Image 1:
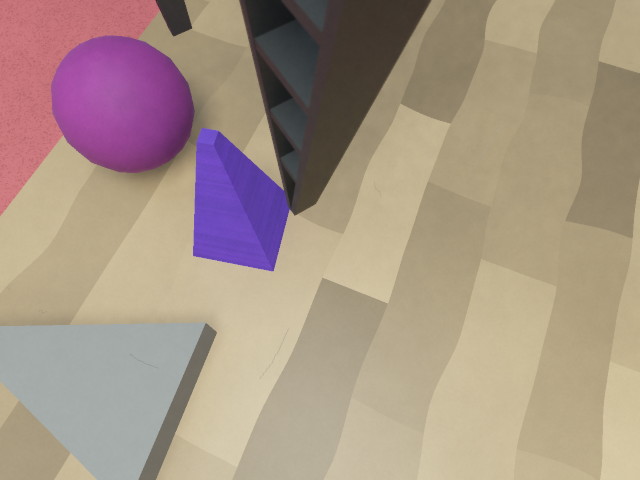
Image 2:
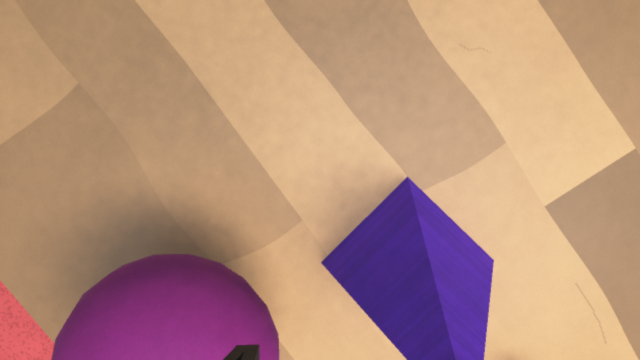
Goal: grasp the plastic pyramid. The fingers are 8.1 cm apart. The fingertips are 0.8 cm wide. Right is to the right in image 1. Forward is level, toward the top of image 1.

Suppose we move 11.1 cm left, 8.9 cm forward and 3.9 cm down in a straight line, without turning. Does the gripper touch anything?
Yes.
